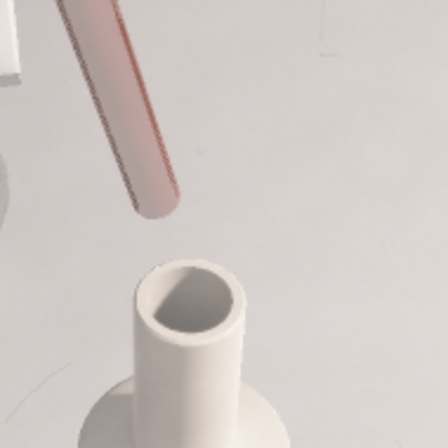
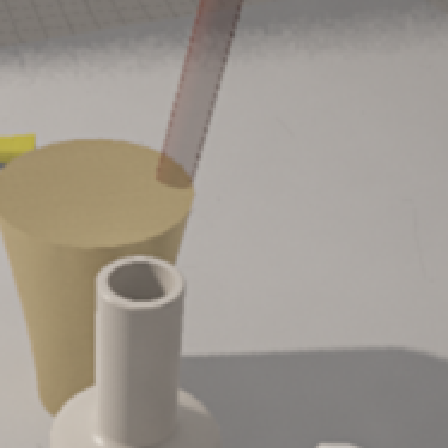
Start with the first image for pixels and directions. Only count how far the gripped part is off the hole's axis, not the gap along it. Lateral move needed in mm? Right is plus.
4.5 mm
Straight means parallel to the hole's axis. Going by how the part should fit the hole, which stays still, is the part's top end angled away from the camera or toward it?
The top end is angled 10 degrees toward the camera.
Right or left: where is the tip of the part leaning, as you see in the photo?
right
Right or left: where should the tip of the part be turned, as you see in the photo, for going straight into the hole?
left
